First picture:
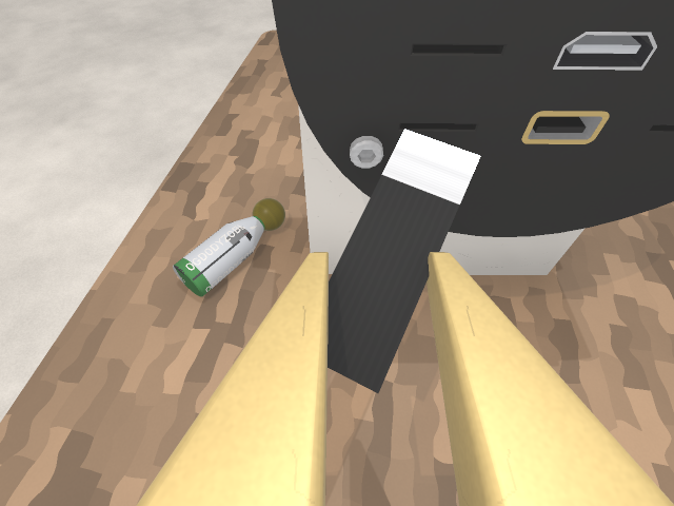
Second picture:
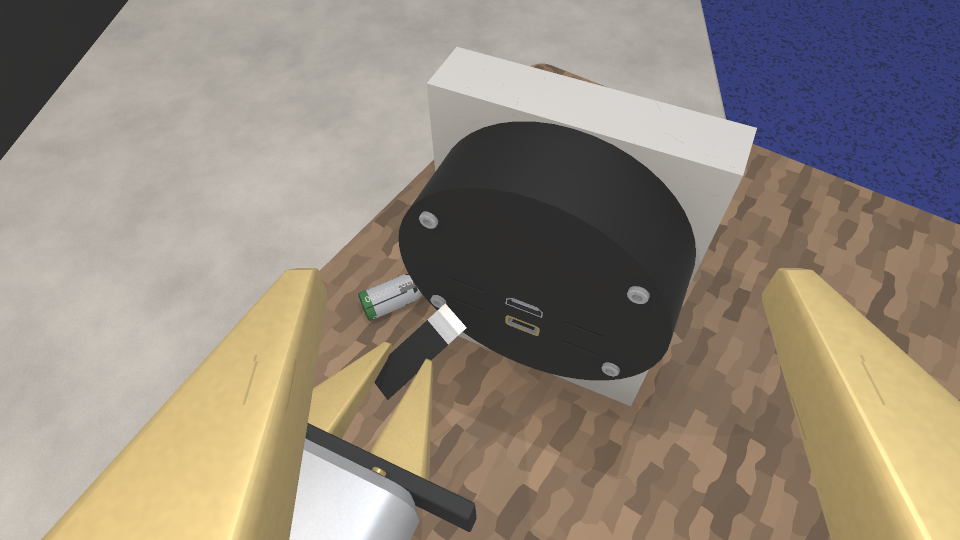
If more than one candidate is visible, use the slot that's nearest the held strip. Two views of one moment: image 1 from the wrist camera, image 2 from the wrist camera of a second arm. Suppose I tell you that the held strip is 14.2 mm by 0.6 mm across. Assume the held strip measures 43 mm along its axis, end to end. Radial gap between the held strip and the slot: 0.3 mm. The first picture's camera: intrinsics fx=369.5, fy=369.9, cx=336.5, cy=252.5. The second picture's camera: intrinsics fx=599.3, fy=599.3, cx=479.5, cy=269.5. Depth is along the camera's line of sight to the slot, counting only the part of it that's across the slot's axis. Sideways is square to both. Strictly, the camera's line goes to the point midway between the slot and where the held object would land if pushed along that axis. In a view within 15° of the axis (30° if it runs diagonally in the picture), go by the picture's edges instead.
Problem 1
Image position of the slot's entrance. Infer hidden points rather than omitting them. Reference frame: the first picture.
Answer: (438, 127)

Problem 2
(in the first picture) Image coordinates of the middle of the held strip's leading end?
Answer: (441, 143)

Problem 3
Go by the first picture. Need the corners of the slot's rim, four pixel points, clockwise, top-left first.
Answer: (400, 124), (477, 124), (475, 130), (400, 129)

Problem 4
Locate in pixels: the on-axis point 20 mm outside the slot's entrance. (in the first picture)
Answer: (458, 199)

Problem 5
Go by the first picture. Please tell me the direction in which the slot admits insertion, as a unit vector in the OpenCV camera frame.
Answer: [0.00, -0.79, 0.61]

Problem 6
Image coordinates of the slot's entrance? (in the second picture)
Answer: (467, 304)

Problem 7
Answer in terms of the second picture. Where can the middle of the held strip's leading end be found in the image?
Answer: (455, 315)

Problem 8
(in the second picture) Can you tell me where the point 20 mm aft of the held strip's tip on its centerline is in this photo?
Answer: (419, 348)

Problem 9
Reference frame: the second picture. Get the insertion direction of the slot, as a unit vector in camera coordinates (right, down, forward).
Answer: [0.42, -0.74, 0.53]

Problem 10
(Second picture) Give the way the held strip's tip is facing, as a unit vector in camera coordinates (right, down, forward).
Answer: [0.74, -0.67, 0.03]

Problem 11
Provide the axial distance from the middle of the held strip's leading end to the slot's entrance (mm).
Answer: 8.2

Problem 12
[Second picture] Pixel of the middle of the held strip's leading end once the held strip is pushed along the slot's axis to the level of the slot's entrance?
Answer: (464, 300)

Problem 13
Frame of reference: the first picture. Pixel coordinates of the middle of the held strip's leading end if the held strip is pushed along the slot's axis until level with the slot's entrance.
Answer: (434, 116)

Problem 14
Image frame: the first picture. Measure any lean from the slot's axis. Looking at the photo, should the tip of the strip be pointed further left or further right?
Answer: It should be pointed further left.

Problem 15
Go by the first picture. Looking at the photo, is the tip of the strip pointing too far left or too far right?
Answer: It's pointing too far right.

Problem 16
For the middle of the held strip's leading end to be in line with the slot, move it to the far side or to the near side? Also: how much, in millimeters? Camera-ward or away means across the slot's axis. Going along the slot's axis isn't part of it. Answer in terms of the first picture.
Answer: 2.6 mm to the far side

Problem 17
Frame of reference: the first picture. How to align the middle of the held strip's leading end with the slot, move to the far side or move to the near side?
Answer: far side

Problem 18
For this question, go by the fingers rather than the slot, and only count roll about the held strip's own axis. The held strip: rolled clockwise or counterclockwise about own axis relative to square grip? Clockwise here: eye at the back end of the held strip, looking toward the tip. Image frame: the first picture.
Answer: counterclockwise

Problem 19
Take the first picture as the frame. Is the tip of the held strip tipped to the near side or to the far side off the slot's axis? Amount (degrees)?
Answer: 9 degrees to the near side

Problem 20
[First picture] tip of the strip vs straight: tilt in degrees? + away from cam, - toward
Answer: -9°

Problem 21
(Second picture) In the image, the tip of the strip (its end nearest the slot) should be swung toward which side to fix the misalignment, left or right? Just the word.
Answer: left

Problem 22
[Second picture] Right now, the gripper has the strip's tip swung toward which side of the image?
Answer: Right
